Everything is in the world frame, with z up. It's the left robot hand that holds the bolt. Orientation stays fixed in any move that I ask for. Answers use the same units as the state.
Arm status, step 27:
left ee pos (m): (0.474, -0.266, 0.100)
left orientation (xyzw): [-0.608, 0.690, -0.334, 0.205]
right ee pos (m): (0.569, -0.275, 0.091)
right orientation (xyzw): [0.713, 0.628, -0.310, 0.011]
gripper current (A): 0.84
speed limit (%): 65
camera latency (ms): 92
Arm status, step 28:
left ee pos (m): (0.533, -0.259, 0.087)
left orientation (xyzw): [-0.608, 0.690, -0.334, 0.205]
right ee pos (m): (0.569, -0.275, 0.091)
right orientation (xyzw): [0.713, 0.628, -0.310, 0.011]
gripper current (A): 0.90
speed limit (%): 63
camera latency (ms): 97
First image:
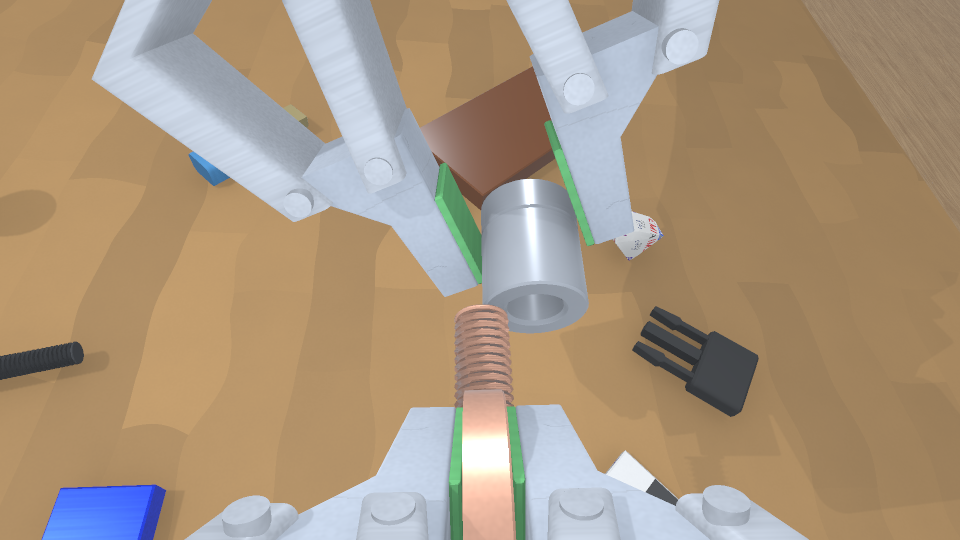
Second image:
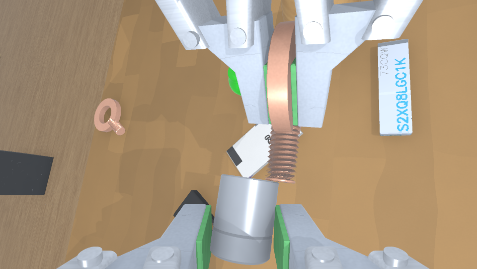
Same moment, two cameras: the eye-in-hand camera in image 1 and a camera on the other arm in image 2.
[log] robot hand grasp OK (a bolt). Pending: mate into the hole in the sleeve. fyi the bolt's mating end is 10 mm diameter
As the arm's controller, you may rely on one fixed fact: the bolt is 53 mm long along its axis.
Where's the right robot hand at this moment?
(0.569, -0.275, 0.091)

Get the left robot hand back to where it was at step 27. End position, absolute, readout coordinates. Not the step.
(0.474, -0.266, 0.100)
